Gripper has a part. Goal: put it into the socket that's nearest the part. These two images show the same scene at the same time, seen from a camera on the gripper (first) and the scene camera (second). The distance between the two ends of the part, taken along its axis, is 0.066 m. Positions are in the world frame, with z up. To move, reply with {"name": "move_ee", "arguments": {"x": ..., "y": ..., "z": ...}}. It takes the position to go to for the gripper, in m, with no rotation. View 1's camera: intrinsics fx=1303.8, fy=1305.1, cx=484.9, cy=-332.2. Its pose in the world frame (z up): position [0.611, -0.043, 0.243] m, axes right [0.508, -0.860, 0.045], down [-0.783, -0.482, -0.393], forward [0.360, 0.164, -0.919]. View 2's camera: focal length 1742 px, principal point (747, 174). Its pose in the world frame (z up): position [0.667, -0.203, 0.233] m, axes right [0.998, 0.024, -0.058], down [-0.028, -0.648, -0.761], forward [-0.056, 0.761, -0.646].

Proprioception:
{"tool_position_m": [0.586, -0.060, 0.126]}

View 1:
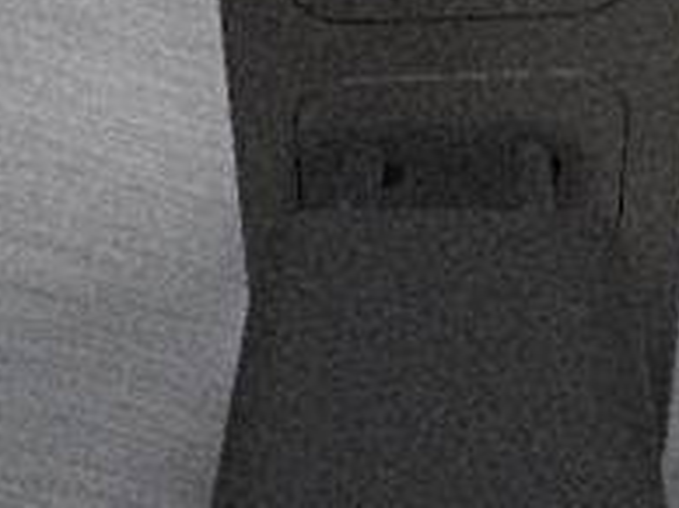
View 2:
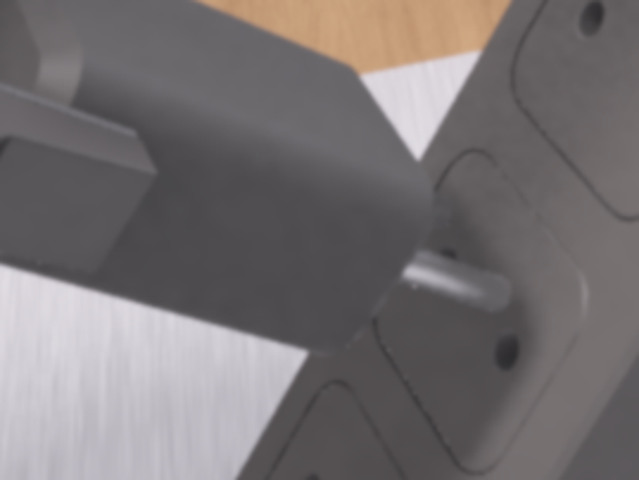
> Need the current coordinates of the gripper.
[0.586, -0.060, 0.126]
